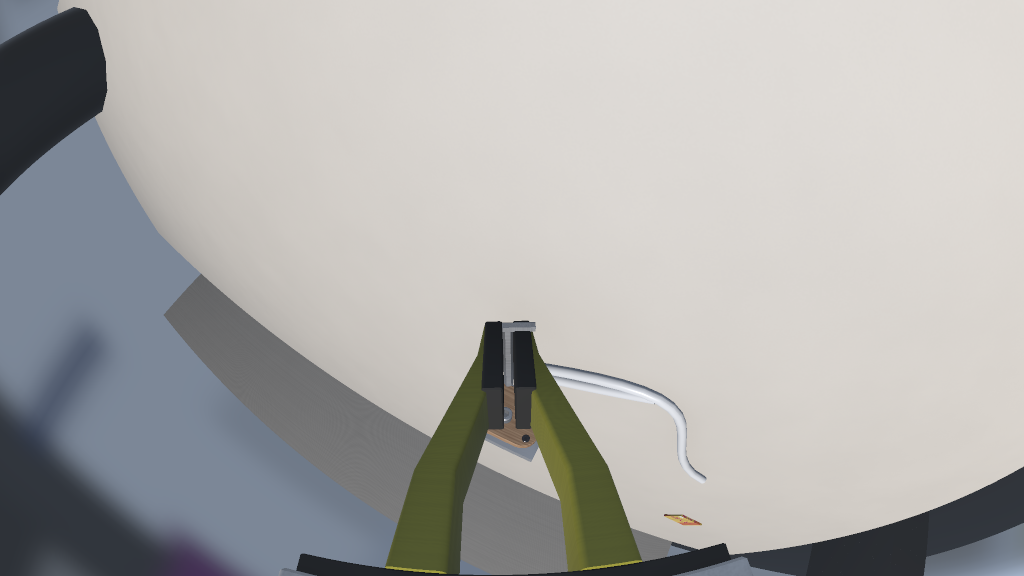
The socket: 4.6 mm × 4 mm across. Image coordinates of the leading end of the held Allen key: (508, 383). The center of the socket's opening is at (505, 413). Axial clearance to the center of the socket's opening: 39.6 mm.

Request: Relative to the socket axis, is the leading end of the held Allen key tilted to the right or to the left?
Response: Right
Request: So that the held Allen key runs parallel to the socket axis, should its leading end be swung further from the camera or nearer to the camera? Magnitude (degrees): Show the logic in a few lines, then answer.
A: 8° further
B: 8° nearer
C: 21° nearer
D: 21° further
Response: If it were straight, the held Allen key would be seen about 24° from end-on
It's seen about 45° from end-on
Its rear end leans 45 - 24 = 21° further from the camera, so its leading end points nearer to the camera
=> D
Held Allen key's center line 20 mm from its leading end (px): (508, 349)
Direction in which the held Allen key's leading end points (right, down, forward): [0.01, 0.86, 0.51]
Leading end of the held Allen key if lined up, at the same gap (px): (508, 383)
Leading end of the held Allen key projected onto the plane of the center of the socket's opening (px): (505, 413)
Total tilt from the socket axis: 22°
